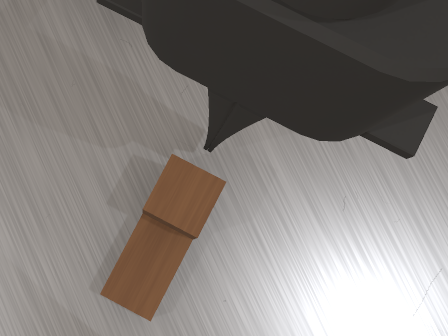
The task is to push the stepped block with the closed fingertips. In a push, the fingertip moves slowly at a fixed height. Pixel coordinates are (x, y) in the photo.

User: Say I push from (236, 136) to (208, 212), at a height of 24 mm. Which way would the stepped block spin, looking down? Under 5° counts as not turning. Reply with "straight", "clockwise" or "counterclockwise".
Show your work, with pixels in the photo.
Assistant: In the photo, it goes mostly down.
The center of mass is at (168, 224).
The push's line passes right of the center of mass.
Pushing down, right of the center of mass, turns it clockwise.
Answer: clockwise
